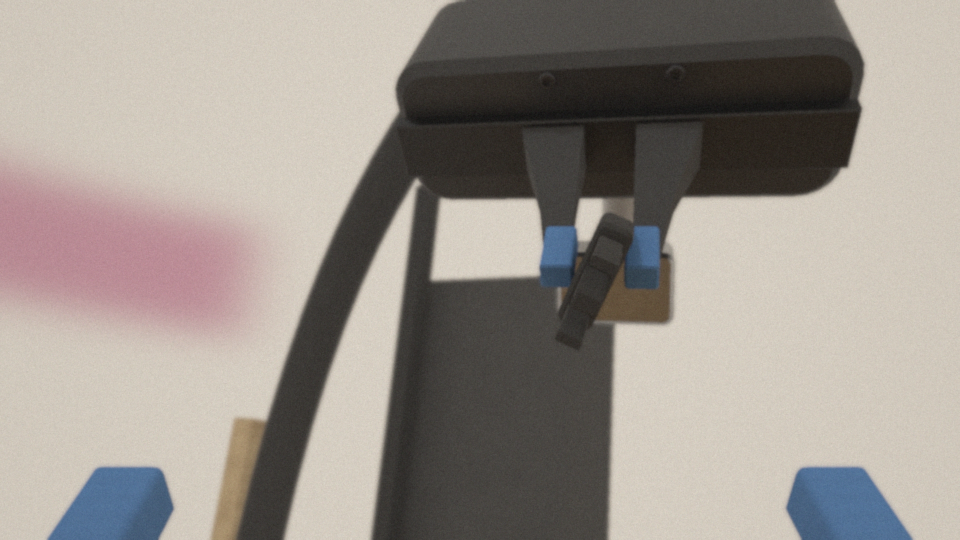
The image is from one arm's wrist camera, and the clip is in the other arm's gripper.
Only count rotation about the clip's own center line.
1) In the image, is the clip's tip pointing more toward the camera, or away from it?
toward

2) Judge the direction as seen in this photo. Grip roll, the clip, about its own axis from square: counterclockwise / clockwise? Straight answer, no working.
clockwise

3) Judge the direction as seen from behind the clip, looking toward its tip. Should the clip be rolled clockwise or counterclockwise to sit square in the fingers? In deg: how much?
clockwise, 24.2°
